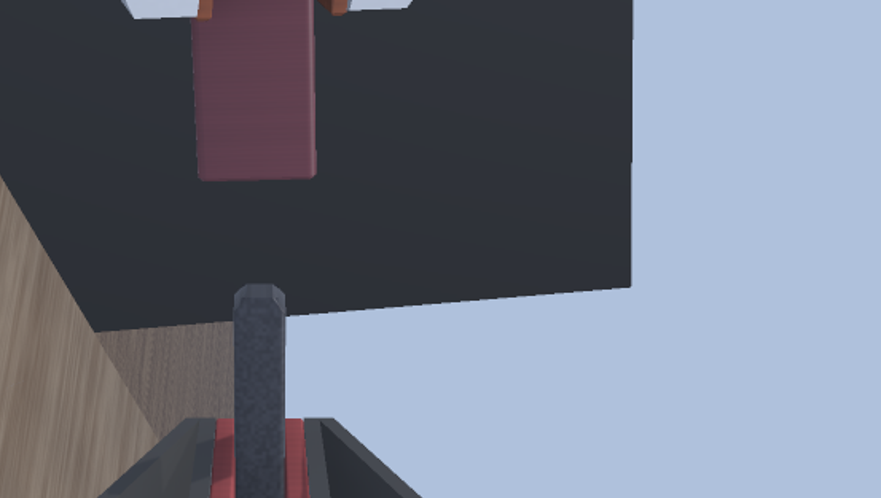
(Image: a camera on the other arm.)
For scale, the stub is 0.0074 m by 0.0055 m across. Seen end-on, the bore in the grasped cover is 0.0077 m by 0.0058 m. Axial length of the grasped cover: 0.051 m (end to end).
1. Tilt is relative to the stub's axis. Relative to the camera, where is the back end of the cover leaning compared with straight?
Toward the camera
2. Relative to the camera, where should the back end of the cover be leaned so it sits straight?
Away from the camera
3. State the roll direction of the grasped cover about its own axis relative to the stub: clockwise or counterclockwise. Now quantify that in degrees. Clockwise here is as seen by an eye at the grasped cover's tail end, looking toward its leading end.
1 degree clockwise
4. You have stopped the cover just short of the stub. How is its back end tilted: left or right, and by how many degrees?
Left, 2°
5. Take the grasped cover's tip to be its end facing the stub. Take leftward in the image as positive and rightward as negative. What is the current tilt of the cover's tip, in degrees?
-2°
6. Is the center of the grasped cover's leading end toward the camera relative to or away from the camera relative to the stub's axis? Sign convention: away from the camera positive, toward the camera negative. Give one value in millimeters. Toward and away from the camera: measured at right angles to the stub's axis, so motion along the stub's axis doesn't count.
-22
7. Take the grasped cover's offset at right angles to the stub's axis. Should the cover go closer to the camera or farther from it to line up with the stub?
Farther
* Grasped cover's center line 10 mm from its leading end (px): (254, 47)
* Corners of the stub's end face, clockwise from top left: (242, 282), (277, 282), (277, 298), (241, 298)
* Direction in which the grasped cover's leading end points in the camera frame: [0.03, 0.92, 0.39]
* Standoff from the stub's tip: 18 mm
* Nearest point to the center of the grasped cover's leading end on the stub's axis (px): (259, 117)
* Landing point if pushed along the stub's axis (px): (258, 361)
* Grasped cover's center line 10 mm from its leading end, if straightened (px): (258, 47)
